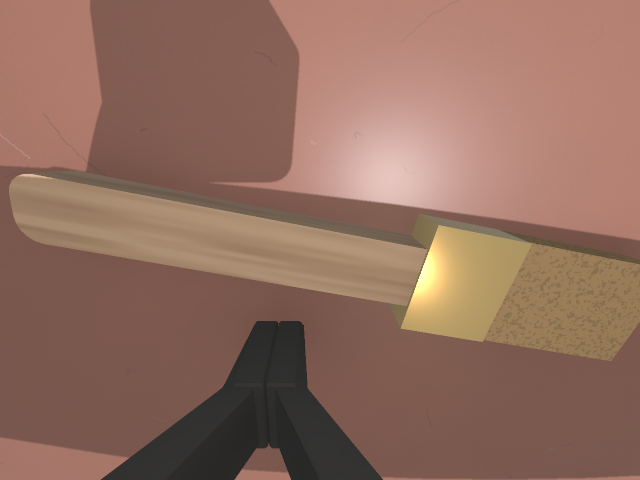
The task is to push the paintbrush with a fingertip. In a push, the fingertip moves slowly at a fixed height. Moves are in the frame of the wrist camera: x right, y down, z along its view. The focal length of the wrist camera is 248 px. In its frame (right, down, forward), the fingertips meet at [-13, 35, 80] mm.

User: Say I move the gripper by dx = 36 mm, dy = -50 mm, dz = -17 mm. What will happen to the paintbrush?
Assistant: It slides, and turns clockwise by about 30° (seen from above).

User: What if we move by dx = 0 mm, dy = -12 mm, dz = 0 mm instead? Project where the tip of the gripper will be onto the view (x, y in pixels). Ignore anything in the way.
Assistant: [280, 311]

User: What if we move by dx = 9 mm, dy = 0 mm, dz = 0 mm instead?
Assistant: [307, 347]

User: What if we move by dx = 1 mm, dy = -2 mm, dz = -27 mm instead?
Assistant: [266, 394]
